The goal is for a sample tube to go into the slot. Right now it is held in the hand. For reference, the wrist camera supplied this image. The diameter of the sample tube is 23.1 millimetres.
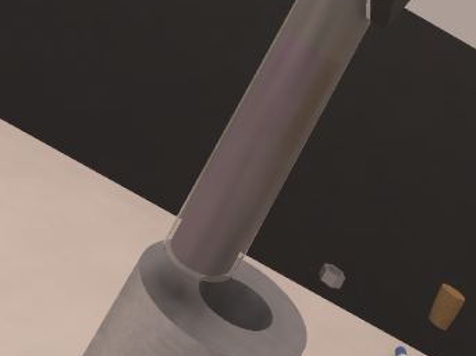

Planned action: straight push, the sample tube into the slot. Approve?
No. Move the sample tube 16.1 mm right and 5.7 mm to the far side. Then guide it straight in.
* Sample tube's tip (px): x=198, y=259
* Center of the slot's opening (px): x=236, y=301
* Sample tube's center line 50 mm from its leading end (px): x=280, y=109
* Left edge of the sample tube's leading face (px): x=167, y=242
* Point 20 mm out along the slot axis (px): x=269, y=242
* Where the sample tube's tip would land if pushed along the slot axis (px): x=185, y=282
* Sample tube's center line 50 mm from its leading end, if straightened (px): x=284, y=110
